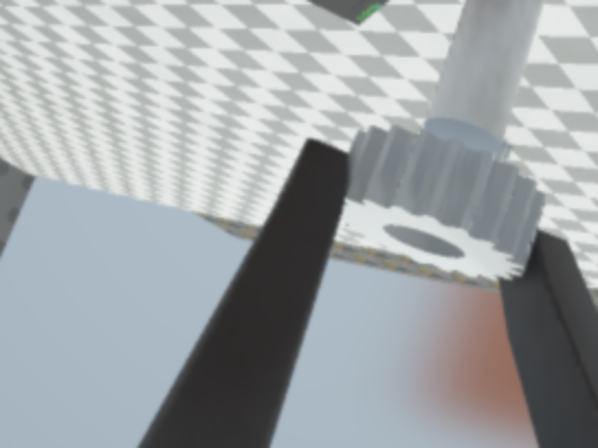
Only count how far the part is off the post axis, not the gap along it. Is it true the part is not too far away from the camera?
Yes
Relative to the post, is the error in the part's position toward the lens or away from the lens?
Toward the lens
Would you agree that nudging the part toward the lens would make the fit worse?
Yes
